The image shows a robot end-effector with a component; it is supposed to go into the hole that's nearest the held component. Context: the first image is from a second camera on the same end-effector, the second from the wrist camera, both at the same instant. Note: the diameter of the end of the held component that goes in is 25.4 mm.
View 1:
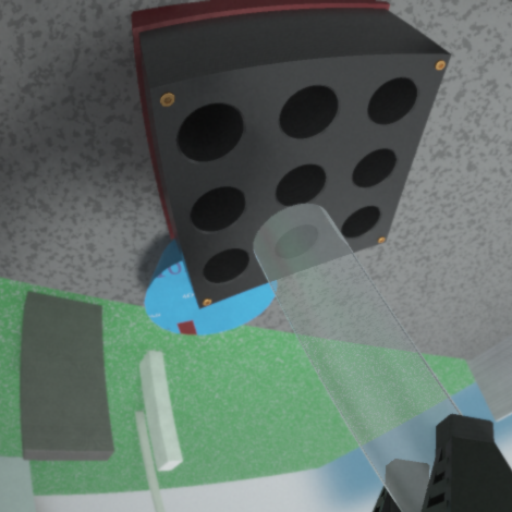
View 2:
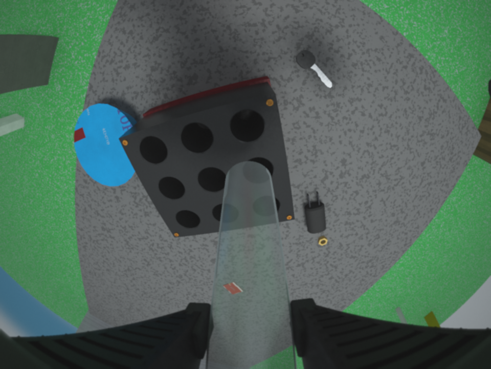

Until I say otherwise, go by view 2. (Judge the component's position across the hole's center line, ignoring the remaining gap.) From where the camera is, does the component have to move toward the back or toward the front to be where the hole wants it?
front
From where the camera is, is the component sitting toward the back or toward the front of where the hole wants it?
back
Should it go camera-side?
Yes.
